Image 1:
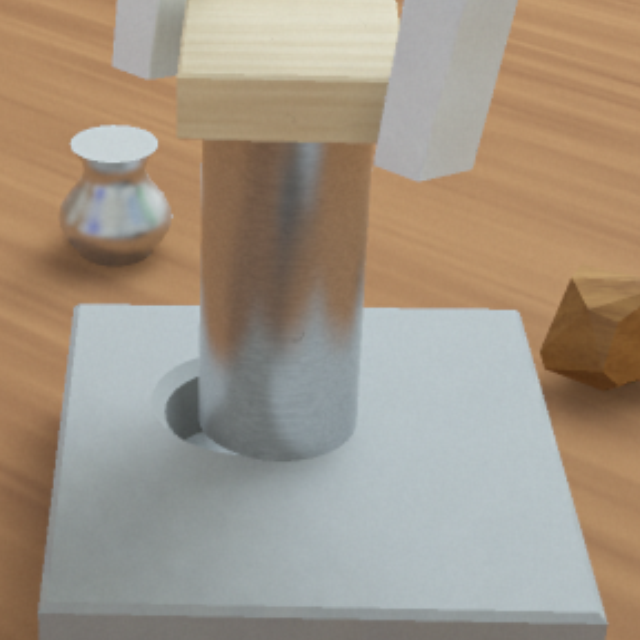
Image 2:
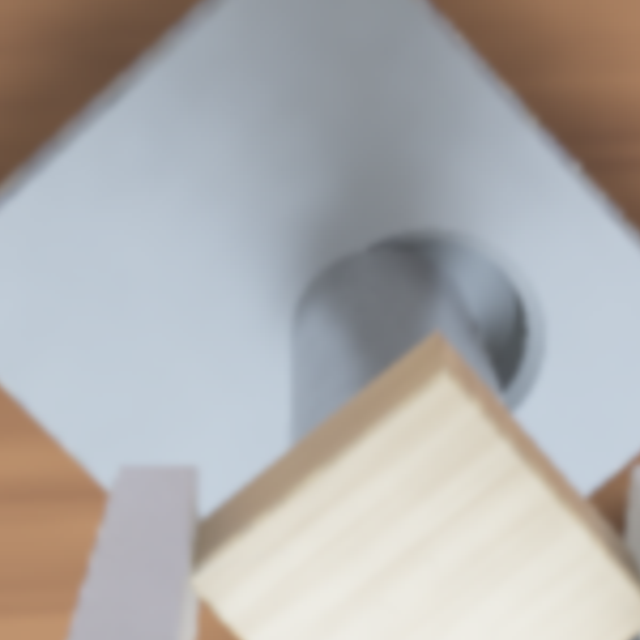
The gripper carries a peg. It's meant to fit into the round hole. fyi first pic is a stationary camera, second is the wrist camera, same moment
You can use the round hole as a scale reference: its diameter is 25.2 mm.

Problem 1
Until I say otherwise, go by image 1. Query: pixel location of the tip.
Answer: (277, 416)

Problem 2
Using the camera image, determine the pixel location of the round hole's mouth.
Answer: (248, 401)

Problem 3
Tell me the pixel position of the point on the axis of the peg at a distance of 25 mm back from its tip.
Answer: (282, 267)

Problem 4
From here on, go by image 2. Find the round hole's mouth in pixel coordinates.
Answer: (431, 340)

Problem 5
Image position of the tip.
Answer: (383, 337)

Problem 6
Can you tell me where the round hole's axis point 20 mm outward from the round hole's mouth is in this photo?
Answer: (447, 405)

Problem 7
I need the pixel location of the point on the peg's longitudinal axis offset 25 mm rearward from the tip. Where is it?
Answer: (396, 421)

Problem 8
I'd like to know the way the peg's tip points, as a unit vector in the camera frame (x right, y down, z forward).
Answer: [0.00, -0.17, 0.99]

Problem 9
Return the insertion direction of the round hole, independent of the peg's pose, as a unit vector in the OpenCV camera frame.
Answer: [0.00, -0.17, 0.99]

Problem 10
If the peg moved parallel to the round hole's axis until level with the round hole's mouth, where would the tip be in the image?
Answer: (383, 336)

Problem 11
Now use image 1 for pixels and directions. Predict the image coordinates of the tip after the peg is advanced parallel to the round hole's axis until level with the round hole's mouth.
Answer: (277, 417)

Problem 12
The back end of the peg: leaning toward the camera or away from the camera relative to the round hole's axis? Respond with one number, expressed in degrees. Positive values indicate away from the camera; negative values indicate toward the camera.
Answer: 0

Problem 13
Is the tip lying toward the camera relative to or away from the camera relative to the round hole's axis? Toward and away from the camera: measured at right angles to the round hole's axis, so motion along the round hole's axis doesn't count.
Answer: toward

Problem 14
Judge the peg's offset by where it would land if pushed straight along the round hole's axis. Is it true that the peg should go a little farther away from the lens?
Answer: Yes

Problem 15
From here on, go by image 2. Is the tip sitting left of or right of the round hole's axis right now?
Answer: left

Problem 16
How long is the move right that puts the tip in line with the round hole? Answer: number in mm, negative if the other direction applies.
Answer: 5.9
